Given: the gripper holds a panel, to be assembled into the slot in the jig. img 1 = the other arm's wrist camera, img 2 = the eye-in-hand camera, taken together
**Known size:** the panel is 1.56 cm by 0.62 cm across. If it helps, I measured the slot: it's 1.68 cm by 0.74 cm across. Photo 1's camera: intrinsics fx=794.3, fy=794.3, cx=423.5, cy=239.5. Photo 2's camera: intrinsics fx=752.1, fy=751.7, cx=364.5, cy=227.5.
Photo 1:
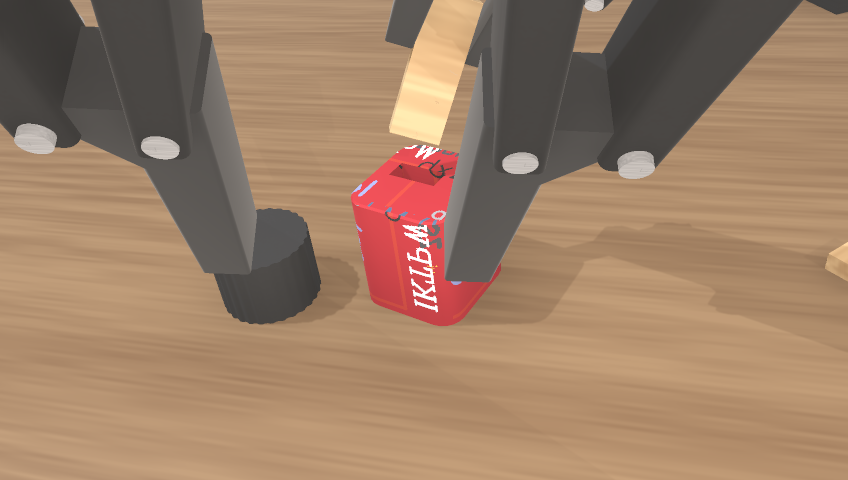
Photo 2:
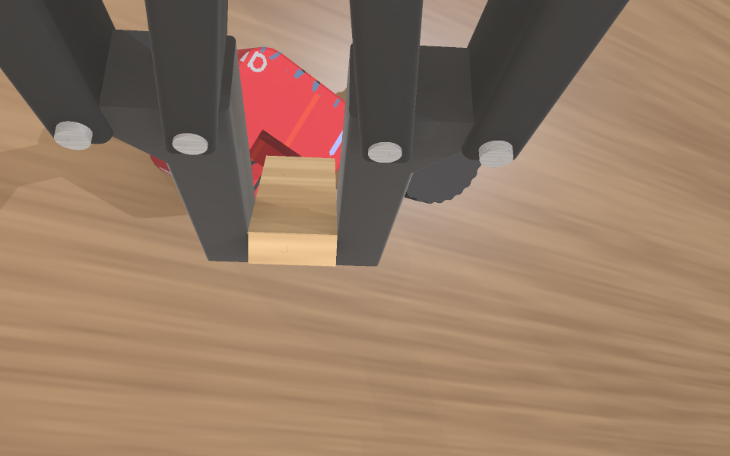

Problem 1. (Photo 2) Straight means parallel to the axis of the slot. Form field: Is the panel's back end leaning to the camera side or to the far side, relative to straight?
The back end leans 19° to the camera side.

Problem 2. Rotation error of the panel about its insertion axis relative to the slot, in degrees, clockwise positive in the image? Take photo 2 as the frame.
-35

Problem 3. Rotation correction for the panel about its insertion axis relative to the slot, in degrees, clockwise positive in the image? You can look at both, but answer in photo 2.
+35

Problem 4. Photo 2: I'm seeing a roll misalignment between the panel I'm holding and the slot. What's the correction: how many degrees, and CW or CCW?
35° CW

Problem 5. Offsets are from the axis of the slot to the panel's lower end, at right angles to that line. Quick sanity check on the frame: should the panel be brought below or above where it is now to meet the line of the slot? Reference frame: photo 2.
Above

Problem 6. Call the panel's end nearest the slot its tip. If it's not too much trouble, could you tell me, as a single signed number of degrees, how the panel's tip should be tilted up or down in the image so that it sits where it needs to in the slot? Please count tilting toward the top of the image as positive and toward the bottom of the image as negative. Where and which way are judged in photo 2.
-19°

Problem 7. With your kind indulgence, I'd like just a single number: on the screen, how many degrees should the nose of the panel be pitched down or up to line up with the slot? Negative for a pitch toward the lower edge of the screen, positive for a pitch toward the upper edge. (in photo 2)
-19°
